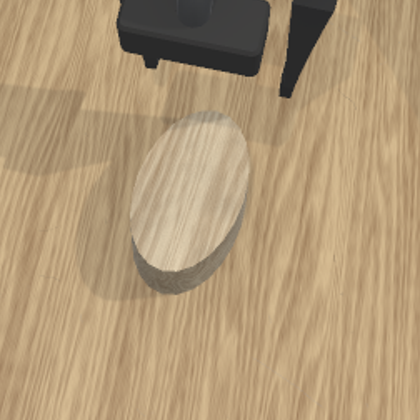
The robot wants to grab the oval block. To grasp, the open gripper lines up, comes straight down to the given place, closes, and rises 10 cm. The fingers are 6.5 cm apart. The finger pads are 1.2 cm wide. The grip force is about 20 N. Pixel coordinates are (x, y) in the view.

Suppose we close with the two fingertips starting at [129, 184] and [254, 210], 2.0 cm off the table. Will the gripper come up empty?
No.
